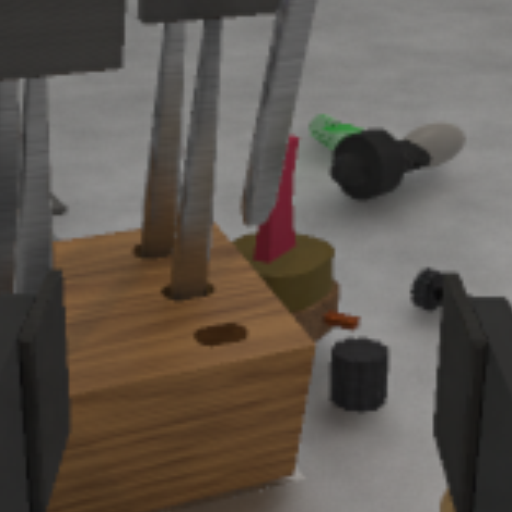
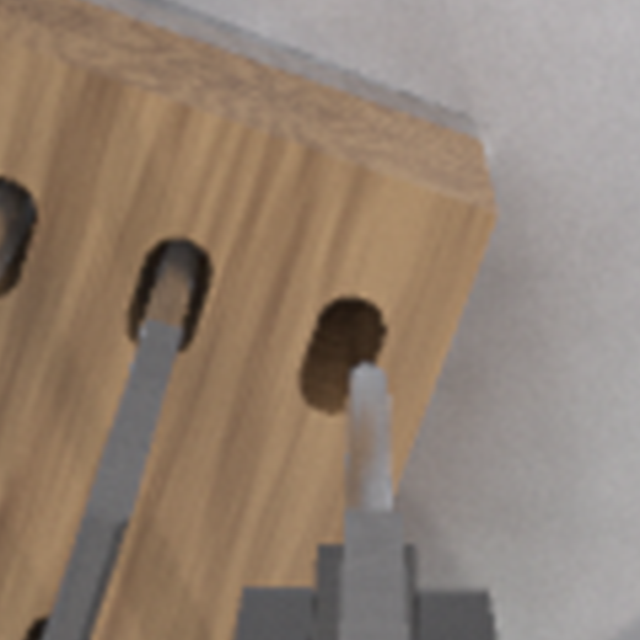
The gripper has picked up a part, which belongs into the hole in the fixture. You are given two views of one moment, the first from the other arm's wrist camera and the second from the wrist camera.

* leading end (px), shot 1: (254, 222)
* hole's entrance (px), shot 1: (220, 334)
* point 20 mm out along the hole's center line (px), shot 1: (230, 253)
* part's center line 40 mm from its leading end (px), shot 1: (292, 26)
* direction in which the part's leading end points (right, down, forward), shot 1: [-0.17, 0.83, 0.54]
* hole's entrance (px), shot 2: (341, 355)
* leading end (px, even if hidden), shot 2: (367, 405)
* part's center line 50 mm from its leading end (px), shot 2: (366, 557)
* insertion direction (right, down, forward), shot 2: [0.00, -0.40, 0.91]
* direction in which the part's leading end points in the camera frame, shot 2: [0.00, -0.32, 0.95]
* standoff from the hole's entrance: 27.4 mm
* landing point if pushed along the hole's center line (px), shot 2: (367, 322)
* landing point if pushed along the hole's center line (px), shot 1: (240, 334)

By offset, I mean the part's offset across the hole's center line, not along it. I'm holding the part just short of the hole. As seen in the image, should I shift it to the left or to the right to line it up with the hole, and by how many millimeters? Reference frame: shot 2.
To the left, 2.4 mm

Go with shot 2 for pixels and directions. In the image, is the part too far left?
No

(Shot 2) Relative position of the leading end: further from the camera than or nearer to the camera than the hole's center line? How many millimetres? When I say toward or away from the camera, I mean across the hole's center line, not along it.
nearer, 3.3 mm

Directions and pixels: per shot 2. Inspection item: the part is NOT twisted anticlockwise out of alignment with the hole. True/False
False

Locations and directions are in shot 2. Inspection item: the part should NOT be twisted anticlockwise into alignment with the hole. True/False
True

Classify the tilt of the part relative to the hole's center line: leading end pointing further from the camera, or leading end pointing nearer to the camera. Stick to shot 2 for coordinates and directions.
further

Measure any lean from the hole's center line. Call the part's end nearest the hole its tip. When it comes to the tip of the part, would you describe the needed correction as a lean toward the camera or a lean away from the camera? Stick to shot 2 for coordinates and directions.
Toward
